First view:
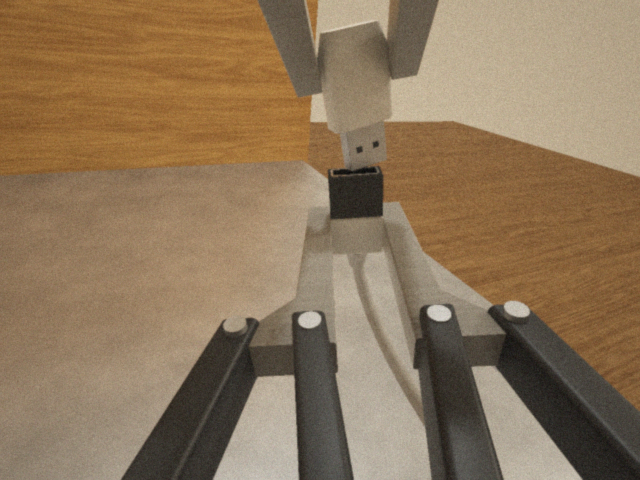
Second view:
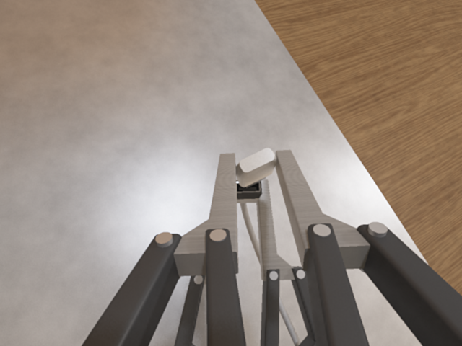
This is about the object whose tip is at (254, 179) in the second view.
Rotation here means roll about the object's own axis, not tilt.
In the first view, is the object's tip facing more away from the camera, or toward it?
away

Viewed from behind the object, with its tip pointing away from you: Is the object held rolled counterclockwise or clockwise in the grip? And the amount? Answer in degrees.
counterclockwise, 23°
